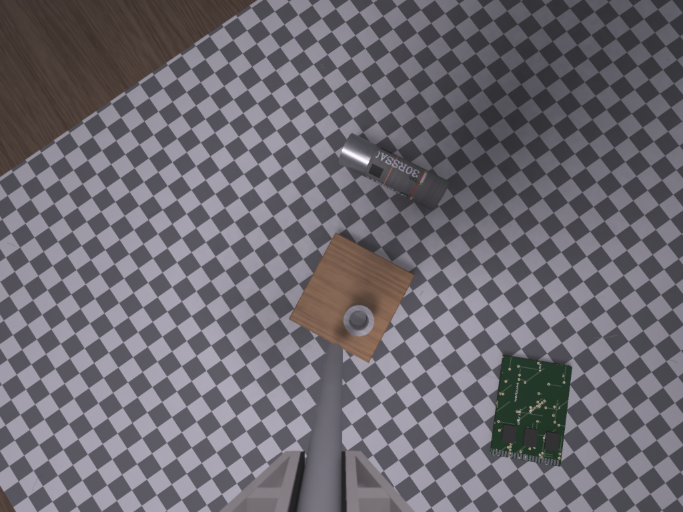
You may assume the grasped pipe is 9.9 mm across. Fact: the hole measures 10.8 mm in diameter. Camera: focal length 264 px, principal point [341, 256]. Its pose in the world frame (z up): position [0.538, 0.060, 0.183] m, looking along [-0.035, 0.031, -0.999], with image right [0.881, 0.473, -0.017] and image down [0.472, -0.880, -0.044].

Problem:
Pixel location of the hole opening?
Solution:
[358, 320]
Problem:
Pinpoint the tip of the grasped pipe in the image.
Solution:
[334, 351]
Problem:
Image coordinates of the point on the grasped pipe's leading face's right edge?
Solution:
[342, 351]
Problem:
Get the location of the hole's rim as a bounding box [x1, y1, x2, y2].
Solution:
[350, 311, 367, 329]
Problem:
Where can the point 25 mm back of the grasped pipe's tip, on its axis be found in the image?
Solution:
[332, 368]
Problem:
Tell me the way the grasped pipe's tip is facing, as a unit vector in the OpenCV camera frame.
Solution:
[0.01, 0.01, 1.00]
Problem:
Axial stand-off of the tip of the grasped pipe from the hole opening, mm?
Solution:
Can't tell exactly when looking along the axis: roughly 0 to 6 mm. A look from the side would settle it.
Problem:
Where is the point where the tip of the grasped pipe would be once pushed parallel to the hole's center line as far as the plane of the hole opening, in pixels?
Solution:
[334, 351]
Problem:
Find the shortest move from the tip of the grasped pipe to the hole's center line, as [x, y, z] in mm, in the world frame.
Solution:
[4.3, 23.1, 0.0]
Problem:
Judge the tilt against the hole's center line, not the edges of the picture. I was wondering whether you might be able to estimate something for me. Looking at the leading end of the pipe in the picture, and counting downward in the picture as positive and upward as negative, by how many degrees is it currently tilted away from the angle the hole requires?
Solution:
-2°
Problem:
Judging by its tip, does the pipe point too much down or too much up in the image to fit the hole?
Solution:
up
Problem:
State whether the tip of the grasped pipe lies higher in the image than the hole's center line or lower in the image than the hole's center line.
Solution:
lower
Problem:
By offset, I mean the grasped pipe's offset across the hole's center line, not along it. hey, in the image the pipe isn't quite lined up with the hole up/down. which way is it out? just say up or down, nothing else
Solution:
down
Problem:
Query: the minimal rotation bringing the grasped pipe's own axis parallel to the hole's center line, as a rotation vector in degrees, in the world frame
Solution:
[-2, -1, 0]
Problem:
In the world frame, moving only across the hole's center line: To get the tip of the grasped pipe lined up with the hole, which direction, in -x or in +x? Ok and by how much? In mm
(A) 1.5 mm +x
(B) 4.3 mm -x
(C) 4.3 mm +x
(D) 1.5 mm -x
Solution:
C
